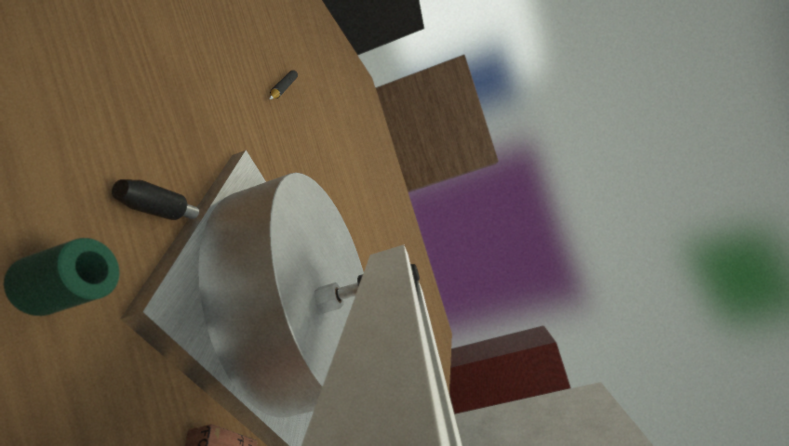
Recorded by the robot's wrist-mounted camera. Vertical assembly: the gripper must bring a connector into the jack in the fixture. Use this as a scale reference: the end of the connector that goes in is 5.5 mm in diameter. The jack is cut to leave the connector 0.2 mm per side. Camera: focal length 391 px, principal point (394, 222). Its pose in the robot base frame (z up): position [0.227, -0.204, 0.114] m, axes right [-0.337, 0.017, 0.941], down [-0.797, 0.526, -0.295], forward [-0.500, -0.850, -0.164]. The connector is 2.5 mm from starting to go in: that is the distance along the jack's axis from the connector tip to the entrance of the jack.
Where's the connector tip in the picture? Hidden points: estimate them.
(339, 294)
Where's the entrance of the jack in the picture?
(338, 295)
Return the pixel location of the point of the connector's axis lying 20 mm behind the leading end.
(381, 282)
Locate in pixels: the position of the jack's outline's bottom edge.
(340, 301)
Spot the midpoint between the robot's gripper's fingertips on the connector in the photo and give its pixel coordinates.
(396, 271)
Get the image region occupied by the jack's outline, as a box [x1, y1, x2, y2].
[335, 289, 341, 301]
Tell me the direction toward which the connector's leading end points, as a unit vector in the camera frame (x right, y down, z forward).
[-0.94, 0.30, 0.16]
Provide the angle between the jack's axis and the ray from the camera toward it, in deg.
69.9
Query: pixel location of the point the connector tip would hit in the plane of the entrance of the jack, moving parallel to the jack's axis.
(334, 295)
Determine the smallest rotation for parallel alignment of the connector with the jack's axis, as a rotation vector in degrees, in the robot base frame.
[0, 0, 0]
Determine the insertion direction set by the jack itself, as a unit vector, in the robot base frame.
[0.00, 0.00, -1.00]
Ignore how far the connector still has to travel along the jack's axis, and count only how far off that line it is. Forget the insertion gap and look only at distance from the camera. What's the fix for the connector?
Move it away from the camera.
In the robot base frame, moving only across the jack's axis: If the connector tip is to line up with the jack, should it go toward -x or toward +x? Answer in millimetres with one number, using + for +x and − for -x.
-3
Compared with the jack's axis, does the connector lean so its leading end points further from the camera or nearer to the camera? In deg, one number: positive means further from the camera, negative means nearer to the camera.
0.0
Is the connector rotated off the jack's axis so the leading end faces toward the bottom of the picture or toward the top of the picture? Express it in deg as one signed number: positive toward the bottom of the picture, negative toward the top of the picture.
0.0
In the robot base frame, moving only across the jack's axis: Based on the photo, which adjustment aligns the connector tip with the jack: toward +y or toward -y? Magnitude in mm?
4 mm -y
